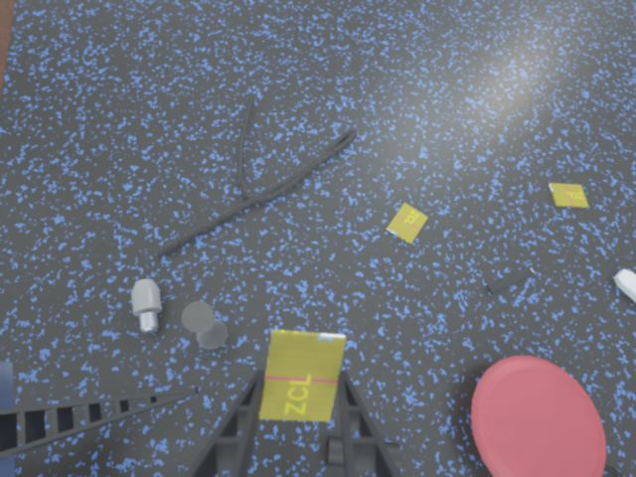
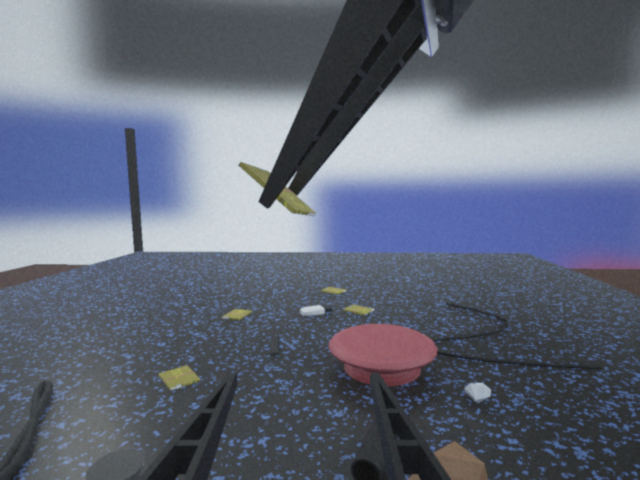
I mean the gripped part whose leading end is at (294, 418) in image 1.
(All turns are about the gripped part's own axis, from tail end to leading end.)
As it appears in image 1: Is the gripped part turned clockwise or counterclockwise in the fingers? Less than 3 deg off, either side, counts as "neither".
Counterclockwise

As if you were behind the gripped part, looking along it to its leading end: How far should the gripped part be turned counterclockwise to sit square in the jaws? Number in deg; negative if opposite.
-8

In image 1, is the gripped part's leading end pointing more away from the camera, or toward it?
Away
